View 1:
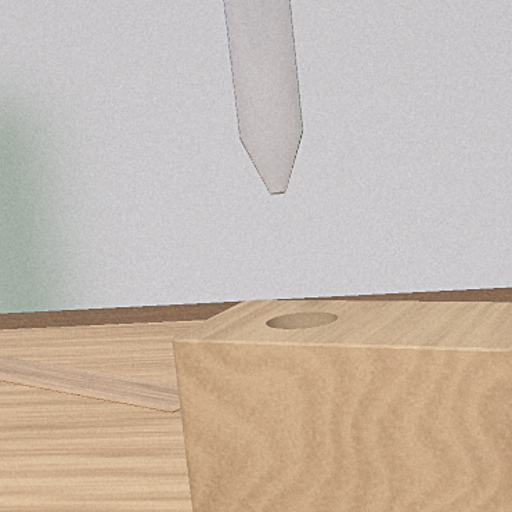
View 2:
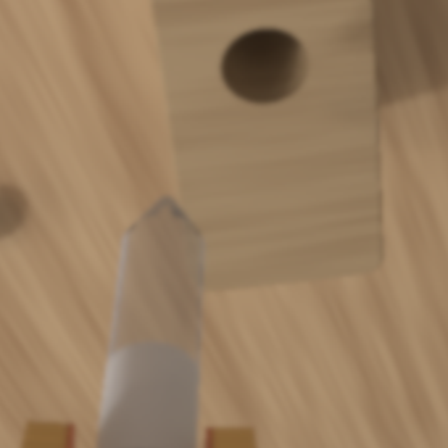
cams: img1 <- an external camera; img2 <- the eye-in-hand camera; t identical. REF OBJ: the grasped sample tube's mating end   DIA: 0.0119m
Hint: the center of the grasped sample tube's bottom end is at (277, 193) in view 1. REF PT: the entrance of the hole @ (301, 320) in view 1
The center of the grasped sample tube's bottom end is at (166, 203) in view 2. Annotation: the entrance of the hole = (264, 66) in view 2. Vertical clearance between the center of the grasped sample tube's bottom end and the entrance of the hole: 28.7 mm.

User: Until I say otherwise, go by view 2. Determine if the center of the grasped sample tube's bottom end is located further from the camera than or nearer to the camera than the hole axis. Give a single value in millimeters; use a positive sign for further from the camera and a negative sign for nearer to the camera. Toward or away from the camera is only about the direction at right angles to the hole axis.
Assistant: 6
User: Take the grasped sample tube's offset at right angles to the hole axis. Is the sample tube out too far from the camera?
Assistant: Yes
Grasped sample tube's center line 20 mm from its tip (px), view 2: (160, 288)
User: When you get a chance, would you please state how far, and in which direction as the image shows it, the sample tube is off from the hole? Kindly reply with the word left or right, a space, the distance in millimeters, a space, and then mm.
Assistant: left 17 mm
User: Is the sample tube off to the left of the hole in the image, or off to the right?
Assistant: It's off to the left.
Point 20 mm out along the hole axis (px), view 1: (294, 225)
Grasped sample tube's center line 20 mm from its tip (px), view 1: (265, 81)
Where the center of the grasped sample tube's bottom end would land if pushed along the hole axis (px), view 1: (290, 342)
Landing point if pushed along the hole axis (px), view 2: (167, 103)
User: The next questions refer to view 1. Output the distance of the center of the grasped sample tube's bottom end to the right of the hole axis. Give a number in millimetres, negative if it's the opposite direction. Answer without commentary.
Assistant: -3
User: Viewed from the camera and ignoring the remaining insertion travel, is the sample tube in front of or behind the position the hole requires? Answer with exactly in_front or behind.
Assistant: in_front
